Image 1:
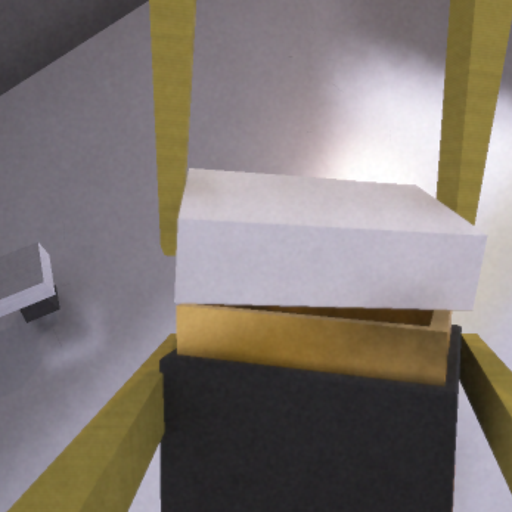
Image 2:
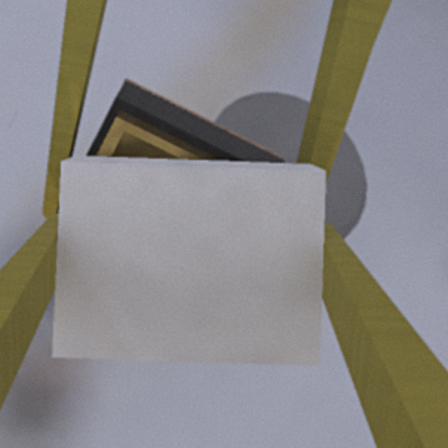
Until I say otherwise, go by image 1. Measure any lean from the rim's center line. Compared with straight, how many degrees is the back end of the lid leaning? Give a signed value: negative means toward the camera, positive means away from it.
-9°
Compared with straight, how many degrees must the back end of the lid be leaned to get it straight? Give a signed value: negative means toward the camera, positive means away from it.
+9°
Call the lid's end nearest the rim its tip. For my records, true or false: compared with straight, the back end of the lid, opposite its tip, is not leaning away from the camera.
True
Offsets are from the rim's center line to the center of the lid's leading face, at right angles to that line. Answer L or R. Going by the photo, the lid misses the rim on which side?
L
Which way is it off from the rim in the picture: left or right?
Left
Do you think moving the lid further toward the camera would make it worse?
No
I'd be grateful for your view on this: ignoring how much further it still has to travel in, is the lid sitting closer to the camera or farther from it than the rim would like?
farther
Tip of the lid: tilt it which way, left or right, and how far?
5° to the right
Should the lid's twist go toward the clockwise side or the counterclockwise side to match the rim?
clockwise
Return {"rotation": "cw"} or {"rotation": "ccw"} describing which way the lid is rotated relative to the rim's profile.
{"rotation": "ccw"}
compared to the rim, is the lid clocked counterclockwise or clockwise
counterclockwise
